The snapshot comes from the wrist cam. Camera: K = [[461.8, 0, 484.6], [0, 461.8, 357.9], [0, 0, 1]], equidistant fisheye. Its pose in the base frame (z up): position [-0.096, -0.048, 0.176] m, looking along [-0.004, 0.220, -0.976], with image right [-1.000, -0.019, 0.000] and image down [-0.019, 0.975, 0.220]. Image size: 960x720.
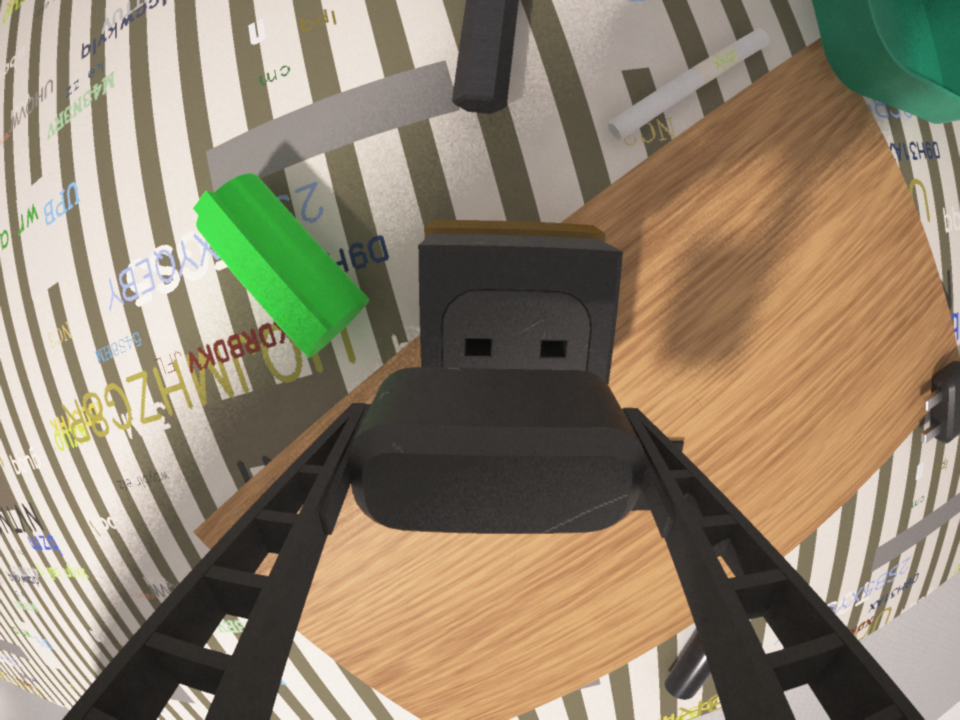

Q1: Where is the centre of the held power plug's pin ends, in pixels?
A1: (493, 376)
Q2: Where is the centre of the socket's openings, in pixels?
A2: (516, 348)
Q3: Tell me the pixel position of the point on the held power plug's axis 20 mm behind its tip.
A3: (495, 418)
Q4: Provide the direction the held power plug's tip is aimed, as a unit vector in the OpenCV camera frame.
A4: [0.00, -0.36, 0.93]
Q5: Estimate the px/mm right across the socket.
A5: 3.5
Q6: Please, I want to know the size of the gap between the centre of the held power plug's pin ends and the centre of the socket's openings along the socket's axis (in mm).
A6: 27.8 mm
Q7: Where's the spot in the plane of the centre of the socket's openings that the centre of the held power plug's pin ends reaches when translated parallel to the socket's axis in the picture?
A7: (492, 337)
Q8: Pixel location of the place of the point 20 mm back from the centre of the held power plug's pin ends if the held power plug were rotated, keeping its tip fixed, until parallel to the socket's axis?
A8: (495, 418)
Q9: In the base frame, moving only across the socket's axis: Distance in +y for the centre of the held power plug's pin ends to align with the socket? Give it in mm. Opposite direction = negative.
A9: 3.3
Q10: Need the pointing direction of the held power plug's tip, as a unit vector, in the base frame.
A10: [0.00, -0.15, -0.99]
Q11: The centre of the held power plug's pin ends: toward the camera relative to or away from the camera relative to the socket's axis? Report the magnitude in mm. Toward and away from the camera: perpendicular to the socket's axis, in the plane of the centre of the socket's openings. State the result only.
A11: toward, 4.2 mm
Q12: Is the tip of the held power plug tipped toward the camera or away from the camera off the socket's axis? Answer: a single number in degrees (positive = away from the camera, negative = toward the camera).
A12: 0
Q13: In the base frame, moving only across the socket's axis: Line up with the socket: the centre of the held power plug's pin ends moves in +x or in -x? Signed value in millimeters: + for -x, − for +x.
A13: 7.0
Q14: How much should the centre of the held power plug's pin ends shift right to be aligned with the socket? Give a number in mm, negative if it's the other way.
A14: 6.4
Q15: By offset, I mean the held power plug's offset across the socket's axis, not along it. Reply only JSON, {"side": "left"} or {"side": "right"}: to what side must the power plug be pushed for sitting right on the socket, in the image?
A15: {"side": "right"}
